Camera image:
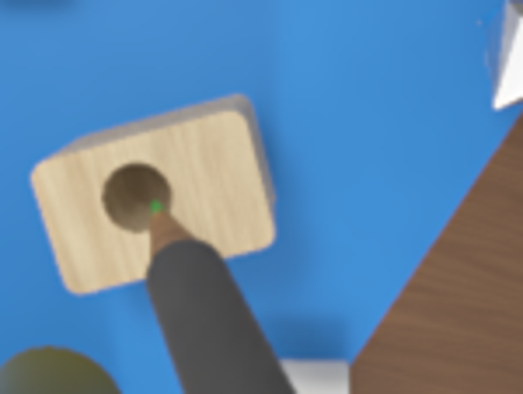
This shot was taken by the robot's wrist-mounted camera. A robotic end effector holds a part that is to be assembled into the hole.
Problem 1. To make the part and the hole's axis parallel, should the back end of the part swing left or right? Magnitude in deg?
16.5° left

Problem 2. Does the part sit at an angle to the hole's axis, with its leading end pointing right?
no

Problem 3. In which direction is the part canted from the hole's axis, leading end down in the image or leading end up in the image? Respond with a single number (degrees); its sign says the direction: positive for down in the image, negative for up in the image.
-11.1

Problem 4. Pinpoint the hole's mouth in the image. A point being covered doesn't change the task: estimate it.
(137, 197)

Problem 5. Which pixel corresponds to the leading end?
(154, 204)

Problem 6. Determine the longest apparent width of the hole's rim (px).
72

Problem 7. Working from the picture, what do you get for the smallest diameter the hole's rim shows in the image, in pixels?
70

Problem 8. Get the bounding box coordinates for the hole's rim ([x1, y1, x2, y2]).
[101, 162, 172, 232]

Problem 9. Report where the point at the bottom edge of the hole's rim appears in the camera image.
(139, 233)

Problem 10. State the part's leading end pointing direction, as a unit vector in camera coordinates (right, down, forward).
[-0.37, -0.48, 0.79]

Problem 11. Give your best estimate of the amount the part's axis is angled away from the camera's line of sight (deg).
24.6

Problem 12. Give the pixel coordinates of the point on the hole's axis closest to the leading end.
(134, 201)

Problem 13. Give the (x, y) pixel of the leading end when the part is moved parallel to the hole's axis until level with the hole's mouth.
(157, 200)
